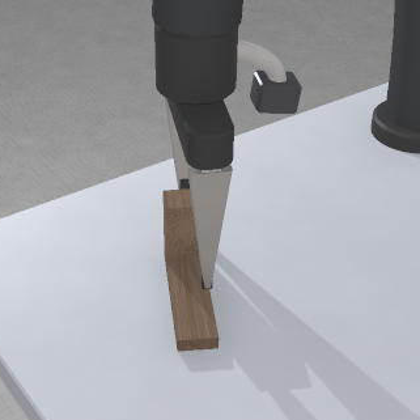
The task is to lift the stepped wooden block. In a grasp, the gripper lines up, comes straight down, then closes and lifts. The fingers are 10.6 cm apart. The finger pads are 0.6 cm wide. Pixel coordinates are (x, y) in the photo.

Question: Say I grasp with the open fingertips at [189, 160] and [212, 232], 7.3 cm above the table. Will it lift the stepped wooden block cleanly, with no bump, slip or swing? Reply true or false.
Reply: false
